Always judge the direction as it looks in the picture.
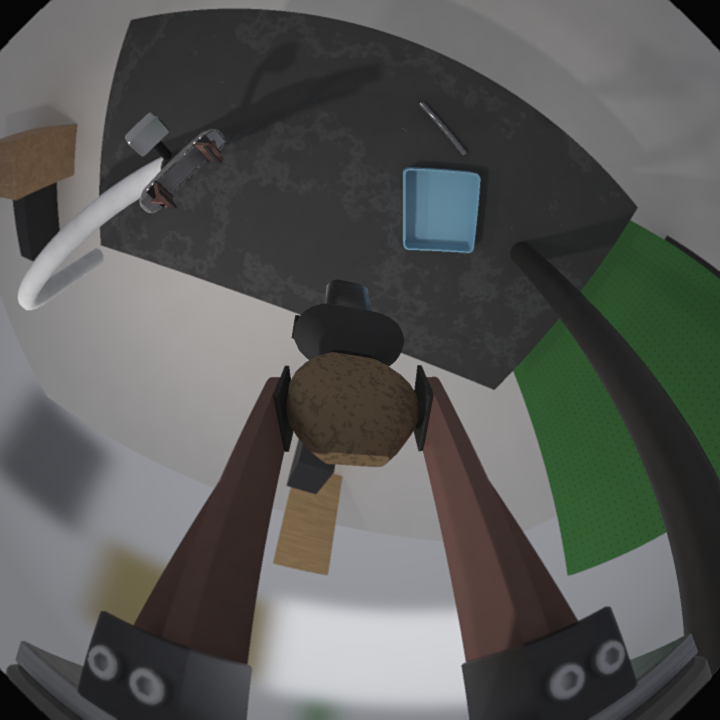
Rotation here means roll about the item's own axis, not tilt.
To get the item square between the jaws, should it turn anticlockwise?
Yes
